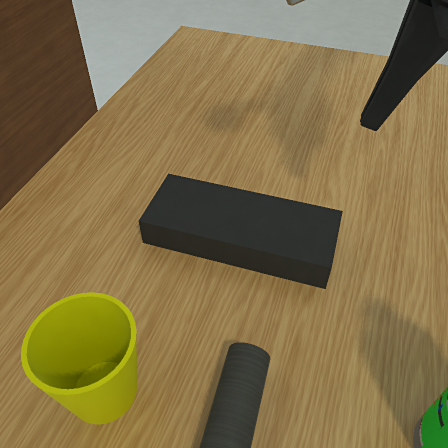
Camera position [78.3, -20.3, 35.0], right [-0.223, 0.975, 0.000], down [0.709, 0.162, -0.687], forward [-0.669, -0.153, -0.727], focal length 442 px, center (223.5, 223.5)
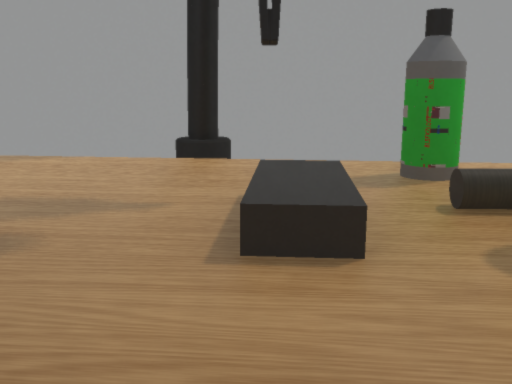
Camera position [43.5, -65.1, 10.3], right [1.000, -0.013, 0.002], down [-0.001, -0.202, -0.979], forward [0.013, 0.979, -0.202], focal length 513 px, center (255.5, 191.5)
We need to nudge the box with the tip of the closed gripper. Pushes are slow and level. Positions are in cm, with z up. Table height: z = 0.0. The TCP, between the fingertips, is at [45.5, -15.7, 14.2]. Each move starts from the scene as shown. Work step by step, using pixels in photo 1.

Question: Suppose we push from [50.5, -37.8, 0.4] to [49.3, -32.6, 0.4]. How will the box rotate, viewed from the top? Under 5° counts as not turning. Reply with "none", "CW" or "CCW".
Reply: Center of mass: [241, 227]
Path: [120, 235] to [171, 235]
The line of the push goes through the center of mass.
That leaves almost no lever to turn it.
Answer: none

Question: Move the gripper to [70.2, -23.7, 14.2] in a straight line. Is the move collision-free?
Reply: Path of the gripper's tip: [367, 123] to [191, 391]
Height above the table: 14.2 cm to 14.2 cm
Nothing is in the way.
Answer: Yes.

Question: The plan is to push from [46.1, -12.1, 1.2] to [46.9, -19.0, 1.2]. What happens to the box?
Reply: Center of mass: [241, 227]
Path: [373, 241] to [304, 235]
The line of the push goes through the center of mass.
That leaves almost no lever to turn it.
Answer: It slides along with almost no turn.

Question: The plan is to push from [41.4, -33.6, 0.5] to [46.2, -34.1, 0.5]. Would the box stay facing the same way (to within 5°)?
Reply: Center of mass: [241, 227]
Path: [183, 184] to [167, 212]
Looking along the push, its line passes 8.7 cm right of the center of mass.
Pushing on the right turns it counterclockwise.
Answer: No

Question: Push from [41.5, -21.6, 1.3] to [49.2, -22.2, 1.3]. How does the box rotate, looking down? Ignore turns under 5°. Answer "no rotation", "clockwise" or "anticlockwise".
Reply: Center of mass: [241, 227]
Path: [286, 196] to [269, 246]
Looking along the push, its line passes 3.4 cm left of the center of mass.
Pushing on the left turns it clockwise.
Answer: clockwise

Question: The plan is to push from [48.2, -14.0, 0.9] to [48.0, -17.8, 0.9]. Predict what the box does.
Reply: Center of mass: [241, 227]
Path: [352, 255] to [314, 247]
Looking along the push, its line passes 0.1 cm left of the center of mass.
That leaves almost no lever to turn it.
Answer: It slides along with almost no turn.

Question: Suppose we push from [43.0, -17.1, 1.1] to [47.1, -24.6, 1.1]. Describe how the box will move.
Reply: Center of mass: [241, 227]
Path: [325, 213] to [250, 229]
The line of the push goes through the center of mass.
The fingertip meets that side 56° from head-on, so it slides along it, and the force ends up left of the center of mass.
That turns it clockwise.
Answer: It slides, and turns clockwise by about 15° (seen from above).

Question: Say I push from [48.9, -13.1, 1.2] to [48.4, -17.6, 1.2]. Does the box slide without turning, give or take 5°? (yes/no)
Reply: Center of mass: [241, 227]
Path: [363, 260] to [316, 248]
Looking along the push, its line passes 0.1 cm right of the center of mass.
That leaves almost no lever to turn it.
Answer: yes
